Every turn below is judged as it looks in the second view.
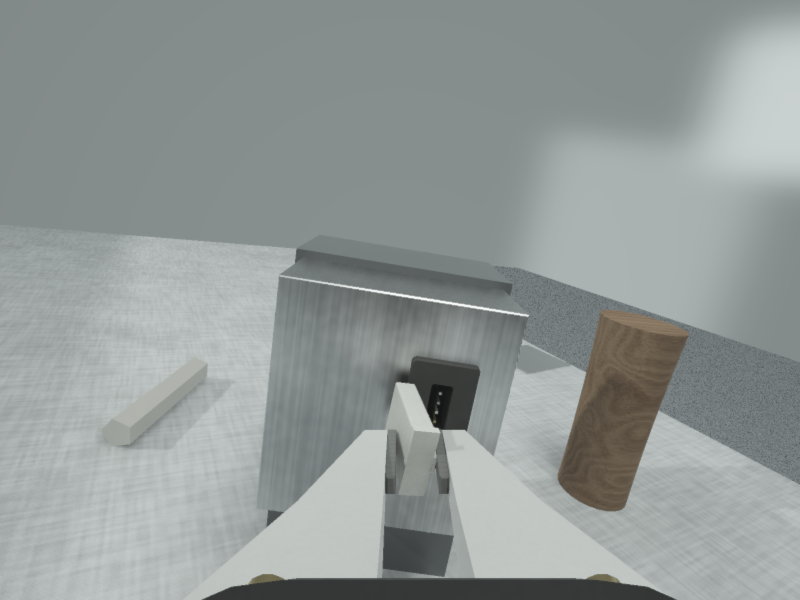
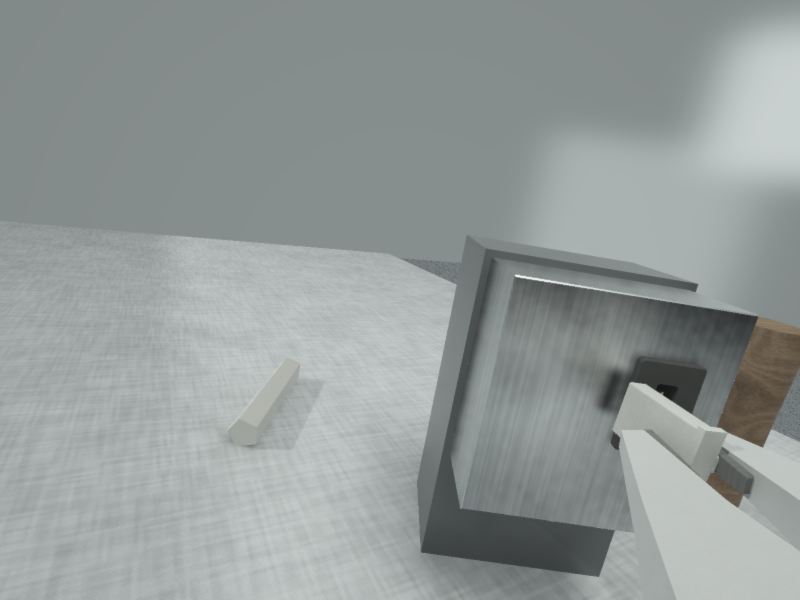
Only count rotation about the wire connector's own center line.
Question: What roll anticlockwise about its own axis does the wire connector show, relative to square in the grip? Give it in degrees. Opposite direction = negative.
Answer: -12
